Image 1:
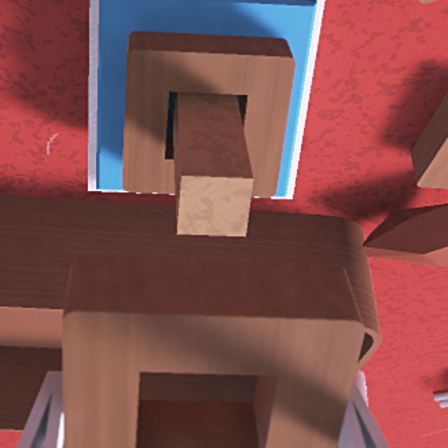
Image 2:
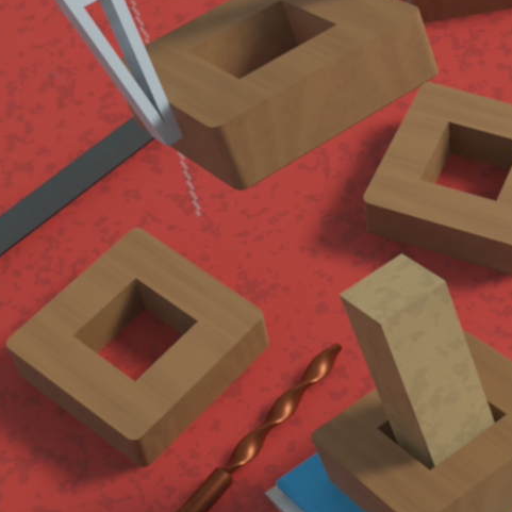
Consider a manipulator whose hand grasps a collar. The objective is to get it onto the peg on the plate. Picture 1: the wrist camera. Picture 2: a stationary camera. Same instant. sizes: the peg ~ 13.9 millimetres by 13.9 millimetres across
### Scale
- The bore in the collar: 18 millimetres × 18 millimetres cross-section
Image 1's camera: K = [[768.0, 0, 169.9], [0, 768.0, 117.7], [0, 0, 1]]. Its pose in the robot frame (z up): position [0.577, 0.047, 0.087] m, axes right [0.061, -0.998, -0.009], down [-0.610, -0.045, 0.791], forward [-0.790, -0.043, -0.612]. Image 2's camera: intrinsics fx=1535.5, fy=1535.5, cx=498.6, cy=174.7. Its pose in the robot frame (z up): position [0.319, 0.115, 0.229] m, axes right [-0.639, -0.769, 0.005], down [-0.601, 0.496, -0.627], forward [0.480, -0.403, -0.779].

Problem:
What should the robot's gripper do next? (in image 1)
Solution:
Move the collar 4.8 mm to the right and 2.6 mm away from the viewer. Then push it straight on.
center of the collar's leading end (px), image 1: [199, 358]
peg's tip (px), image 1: [214, 206]
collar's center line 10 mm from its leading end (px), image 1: [203, 413]
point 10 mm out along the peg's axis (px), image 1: [218, 238]
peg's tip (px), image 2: [391, 287]
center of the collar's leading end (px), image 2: [284, 98]
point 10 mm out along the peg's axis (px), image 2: [374, 242]
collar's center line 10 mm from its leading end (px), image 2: [264, 45]
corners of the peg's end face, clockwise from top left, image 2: [338, 294], [401, 253], [445, 280], [380, 323]
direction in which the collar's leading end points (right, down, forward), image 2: [0.25, 0.82, 0.52]
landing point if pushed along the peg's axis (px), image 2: [362, 299]
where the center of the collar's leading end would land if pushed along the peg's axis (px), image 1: [189, 198]
